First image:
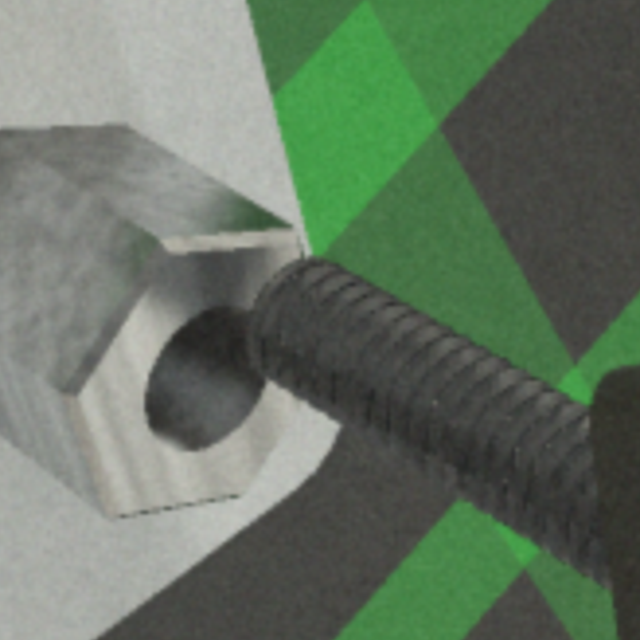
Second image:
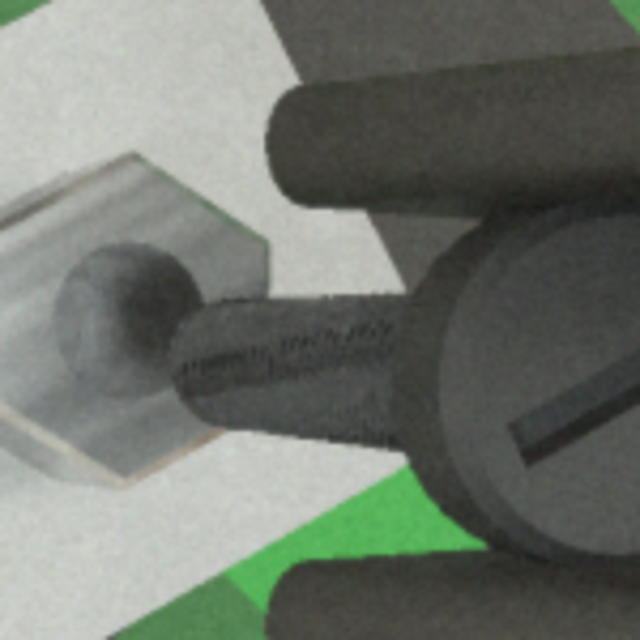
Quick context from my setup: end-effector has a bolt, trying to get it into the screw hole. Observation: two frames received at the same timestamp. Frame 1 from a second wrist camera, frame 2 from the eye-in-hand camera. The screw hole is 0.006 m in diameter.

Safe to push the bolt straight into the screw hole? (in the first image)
Not yet. Shift the bolt 4 mm toward the bottom of the picture. Then guide it straight in.
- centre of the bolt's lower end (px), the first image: (293, 316)
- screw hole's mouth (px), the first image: (209, 379)
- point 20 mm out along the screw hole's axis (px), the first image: (583, 637)
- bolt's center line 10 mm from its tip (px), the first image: (483, 429)
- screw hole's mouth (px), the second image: (129, 320)
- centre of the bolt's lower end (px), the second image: (229, 363)
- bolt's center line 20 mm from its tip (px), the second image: (435, 374)
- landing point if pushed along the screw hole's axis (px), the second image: (213, 363)
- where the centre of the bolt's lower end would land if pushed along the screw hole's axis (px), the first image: (257, 293)
